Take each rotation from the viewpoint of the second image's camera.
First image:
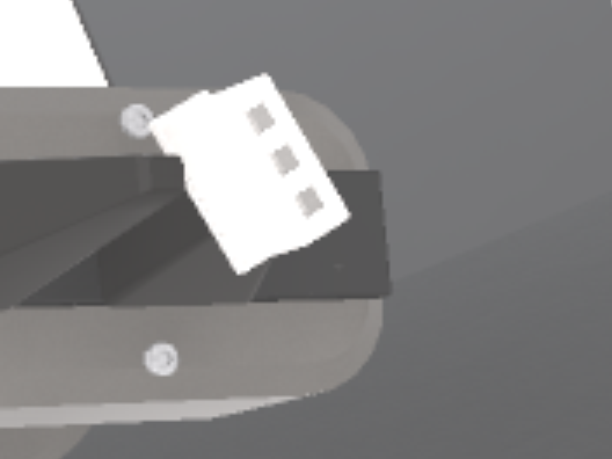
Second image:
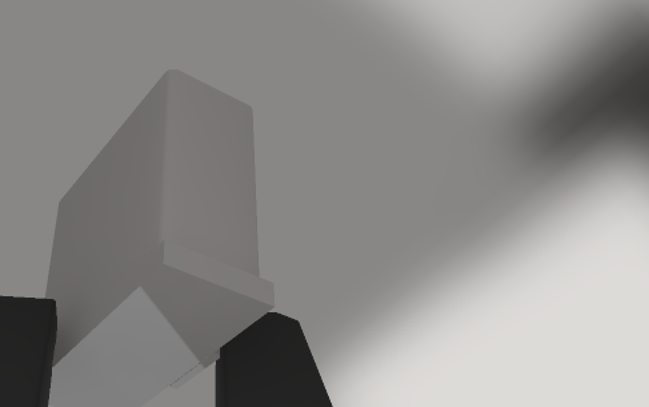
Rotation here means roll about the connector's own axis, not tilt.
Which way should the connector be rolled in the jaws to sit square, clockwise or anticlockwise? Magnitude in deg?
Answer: Anticlockwise, 28.0 degrees
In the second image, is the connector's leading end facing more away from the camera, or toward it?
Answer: Away
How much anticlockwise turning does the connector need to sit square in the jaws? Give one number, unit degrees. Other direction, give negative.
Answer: 28.0
